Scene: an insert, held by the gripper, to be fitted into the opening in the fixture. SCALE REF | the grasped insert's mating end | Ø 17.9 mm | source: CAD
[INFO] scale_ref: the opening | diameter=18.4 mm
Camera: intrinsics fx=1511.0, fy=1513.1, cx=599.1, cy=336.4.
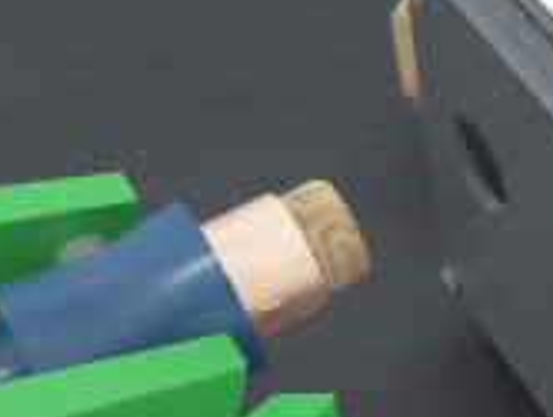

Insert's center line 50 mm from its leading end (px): [62, 363]
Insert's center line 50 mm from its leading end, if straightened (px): [61, 363]
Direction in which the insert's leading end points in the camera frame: [0.83, -0.46, 0.32]
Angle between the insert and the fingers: 21°
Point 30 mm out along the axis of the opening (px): [323, 238]
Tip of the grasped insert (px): [343, 226]
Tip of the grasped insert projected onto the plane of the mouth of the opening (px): [477, 160]
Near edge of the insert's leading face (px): [353, 221]
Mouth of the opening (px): [477, 163]
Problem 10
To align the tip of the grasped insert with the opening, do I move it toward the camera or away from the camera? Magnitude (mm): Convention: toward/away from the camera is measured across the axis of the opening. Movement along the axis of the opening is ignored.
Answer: Away, 1.1 mm
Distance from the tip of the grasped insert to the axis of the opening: 1.1 mm
